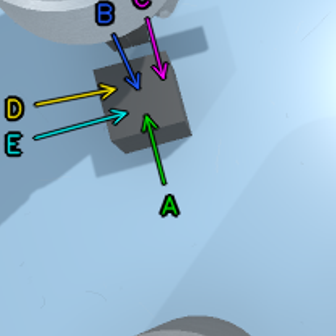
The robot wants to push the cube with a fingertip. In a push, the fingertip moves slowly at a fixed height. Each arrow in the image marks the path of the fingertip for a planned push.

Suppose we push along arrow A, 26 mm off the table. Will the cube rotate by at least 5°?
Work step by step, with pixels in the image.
The push goes from [164, 183] to [146, 116].
In the image, it goes mostly up.
The center of mass is at [144, 104]. Projected to the push's height, it's at [140, 98].
The push's line passes through the center of mass.
Pushing up, through the center of mass, slides it with almost no turn.
Answer: No
